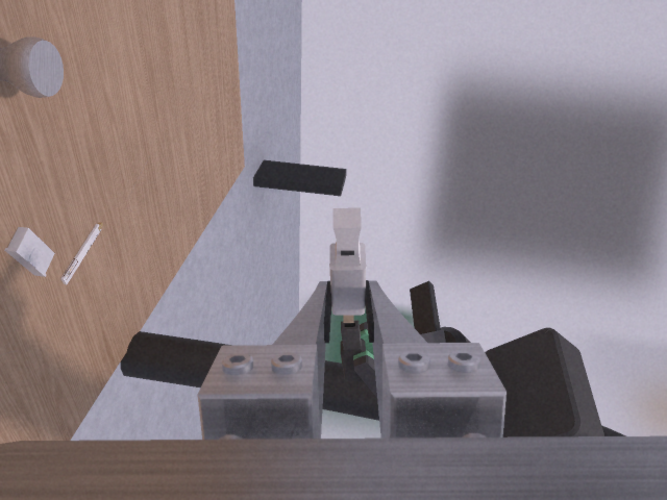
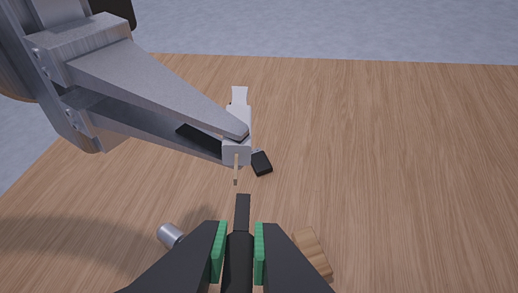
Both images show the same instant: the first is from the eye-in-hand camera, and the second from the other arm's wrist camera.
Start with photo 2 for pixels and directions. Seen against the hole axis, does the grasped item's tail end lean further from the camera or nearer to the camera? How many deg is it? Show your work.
Tip at (235, 182)
50 mm back along its center line: (239, 95)
If it were straight, that would be at (243, 102)
The difference has a component of 6.1 px nearer to the camera
At about 1.86 px/mm, that's 6.1 / 1.86 = 3.3 mm
Its tail end leans asin(3.3 / 50) = 4° that way, so its tip points further from the camera
=> nearer, 4°
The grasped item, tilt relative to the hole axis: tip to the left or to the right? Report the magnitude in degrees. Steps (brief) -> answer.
Tip at (235, 182)
50 mm back along its center line: (239, 95)
If it were straight, that would be at (243, 102)
The difference has a component of 4.5 px to the left
At about 2.16 px/mm, that's 4.5 / 2.16 = 2.1 mm
Its tail end leans asin(2.1 / 50) = 2° that way, so its tip points to the right
=> right, 2°
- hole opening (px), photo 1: (349, 325)
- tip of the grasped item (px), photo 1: (348, 321)
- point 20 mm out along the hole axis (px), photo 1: (345, 291)
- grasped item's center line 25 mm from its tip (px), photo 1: (348, 278)
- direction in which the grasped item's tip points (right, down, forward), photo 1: [0.03, 0.65, 0.76]
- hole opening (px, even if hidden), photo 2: (243, 199)
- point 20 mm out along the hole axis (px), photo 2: (246, 156)
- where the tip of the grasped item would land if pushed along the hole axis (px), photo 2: (233, 198)
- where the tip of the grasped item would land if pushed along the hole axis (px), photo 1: (350, 332)
